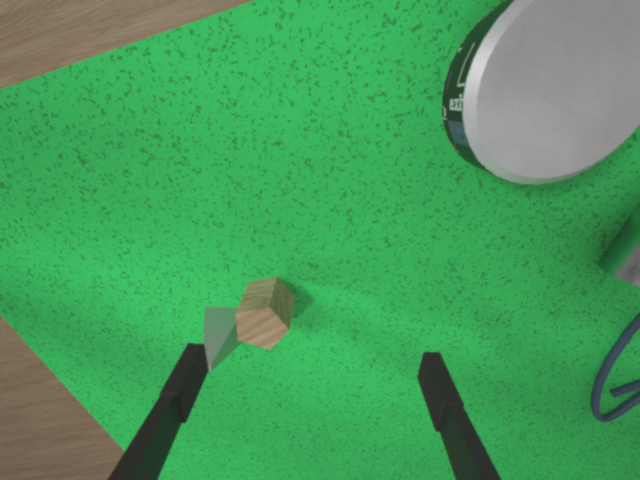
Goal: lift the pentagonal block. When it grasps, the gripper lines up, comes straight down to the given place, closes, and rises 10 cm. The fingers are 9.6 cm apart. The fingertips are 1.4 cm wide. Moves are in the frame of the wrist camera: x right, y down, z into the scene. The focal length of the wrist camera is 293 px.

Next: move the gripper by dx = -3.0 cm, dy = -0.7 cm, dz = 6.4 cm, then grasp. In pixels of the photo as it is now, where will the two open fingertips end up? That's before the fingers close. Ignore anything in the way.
[199, 309] and [342, 314]

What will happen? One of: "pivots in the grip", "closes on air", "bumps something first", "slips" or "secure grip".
secure grip

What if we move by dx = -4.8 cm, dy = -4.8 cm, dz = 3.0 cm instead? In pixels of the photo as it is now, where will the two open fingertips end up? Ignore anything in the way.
[140, 248] and [313, 255]

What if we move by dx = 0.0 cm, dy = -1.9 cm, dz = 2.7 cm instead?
[226, 302] and [402, 309]

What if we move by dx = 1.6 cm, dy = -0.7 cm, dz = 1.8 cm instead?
[252, 329] and [438, 336]

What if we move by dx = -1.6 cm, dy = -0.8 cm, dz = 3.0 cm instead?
[198, 320] and [372, 326]

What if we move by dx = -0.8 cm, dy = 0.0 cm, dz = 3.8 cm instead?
[218, 330] and [382, 336]

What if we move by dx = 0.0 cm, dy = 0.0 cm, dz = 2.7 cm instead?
[226, 337] and [402, 344]

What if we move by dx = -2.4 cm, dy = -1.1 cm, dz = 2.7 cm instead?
[182, 317] and [358, 324]
